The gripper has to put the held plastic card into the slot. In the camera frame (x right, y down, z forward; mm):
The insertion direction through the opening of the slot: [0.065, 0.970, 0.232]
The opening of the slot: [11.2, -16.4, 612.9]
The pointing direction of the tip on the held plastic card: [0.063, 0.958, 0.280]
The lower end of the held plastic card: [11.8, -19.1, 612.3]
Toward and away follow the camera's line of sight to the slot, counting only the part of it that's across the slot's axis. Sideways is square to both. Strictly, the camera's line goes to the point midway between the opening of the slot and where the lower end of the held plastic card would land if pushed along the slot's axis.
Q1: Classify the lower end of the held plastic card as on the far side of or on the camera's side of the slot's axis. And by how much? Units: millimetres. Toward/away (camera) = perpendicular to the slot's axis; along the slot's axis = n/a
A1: Far side, 0.1 mm

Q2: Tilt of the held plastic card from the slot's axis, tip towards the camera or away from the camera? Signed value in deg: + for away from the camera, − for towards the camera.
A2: +3

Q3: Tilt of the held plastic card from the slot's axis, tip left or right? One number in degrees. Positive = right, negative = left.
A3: 0

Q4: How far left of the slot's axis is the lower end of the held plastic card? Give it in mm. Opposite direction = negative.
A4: -0.8
